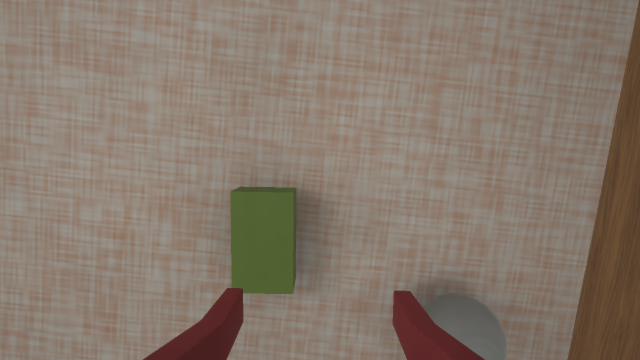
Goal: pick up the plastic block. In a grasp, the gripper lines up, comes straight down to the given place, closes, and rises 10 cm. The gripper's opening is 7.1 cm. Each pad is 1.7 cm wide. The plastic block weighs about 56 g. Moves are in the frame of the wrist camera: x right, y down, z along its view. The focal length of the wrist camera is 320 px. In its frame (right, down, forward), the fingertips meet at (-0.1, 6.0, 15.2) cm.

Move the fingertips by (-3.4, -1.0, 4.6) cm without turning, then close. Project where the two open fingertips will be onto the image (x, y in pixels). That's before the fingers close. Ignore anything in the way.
(205, 260) and (320, 262)

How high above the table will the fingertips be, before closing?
3.0 cm

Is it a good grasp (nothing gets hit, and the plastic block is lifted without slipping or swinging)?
No.

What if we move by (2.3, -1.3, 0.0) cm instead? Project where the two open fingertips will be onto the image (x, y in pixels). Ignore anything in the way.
(291, 277) and (441, 279)

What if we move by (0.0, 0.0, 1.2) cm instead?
(249, 295) and (387, 298)

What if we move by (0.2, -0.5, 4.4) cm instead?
(263, 269) and (380, 270)

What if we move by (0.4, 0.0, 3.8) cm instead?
(265, 280) and (385, 281)

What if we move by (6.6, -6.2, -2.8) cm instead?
(397, 173) and (581, 176)

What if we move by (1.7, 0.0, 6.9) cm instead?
(291, 266) and (394, 267)

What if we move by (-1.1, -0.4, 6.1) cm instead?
(249, 263) and (356, 265)
